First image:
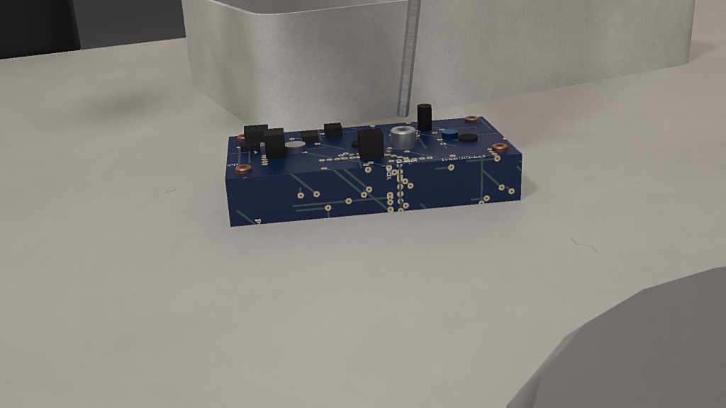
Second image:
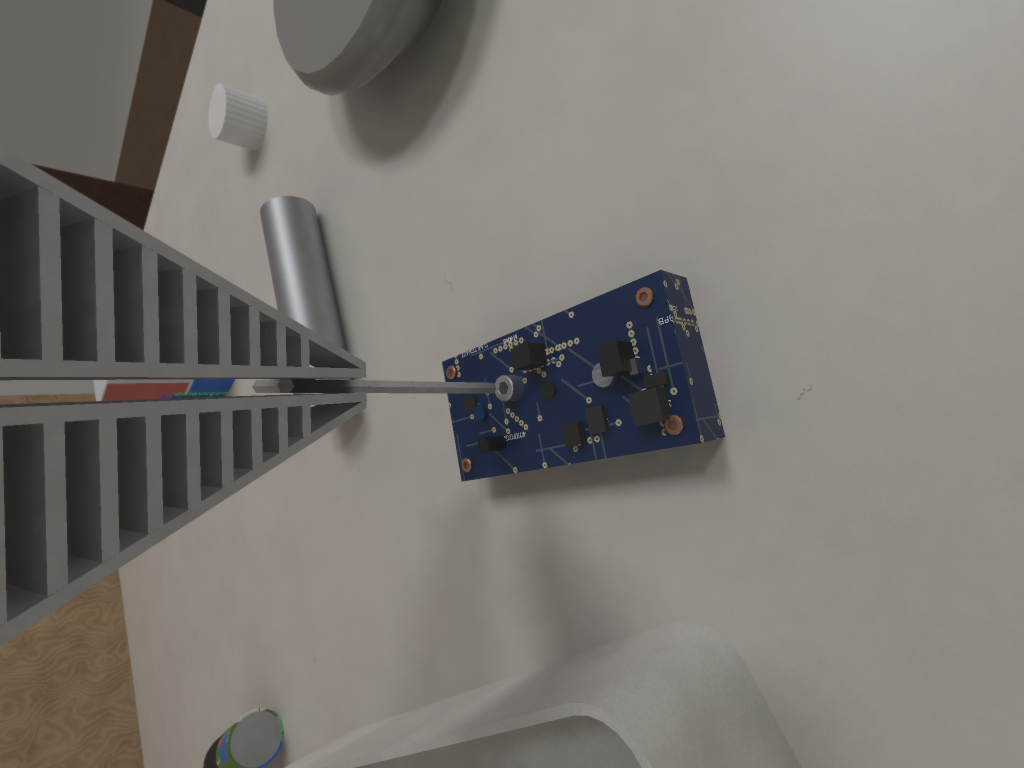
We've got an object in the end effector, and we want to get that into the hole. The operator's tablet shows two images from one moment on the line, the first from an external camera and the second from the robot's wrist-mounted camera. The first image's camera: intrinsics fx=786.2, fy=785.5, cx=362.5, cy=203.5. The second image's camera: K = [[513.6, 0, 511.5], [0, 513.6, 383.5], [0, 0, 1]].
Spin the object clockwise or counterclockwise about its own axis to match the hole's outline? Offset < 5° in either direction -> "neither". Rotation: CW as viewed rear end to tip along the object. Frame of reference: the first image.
counterclockwise
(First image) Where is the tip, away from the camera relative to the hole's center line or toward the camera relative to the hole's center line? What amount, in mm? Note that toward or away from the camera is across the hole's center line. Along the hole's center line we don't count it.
toward, 0.1 mm
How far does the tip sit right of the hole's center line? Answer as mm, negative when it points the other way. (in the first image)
-0.1
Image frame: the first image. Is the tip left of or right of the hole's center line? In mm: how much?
left, 0.1 mm
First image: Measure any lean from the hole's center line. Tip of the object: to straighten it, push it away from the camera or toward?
Toward
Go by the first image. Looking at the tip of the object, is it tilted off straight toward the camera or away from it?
Away
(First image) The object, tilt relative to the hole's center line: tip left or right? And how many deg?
left, 7°
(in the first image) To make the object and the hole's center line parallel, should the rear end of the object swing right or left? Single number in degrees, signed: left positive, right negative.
7
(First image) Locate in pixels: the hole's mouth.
(403, 129)
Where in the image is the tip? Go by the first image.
(402, 115)
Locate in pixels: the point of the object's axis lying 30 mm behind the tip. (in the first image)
(412, 21)
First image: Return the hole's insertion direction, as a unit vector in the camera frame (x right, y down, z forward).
[0.04, 0.93, 0.37]
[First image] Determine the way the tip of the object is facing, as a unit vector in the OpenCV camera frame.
[-0.08, 0.91, 0.41]
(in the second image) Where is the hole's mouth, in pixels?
(502, 388)
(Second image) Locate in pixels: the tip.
(492, 388)
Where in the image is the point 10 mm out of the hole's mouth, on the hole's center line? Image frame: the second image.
(479, 389)
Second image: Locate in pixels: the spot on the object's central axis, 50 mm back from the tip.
(332, 386)
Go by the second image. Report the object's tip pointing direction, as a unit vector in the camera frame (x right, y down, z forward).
[0.77, 0.01, 0.64]
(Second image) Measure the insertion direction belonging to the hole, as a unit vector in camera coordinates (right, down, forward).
[0.68, -0.02, 0.73]
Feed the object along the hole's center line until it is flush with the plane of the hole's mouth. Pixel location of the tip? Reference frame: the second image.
(503, 387)
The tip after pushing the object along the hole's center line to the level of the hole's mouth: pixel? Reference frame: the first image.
(402, 129)
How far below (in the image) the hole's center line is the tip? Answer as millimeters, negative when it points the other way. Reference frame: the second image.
-0.1
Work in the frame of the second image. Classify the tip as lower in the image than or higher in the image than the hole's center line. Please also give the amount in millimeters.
higher, 0.1 mm
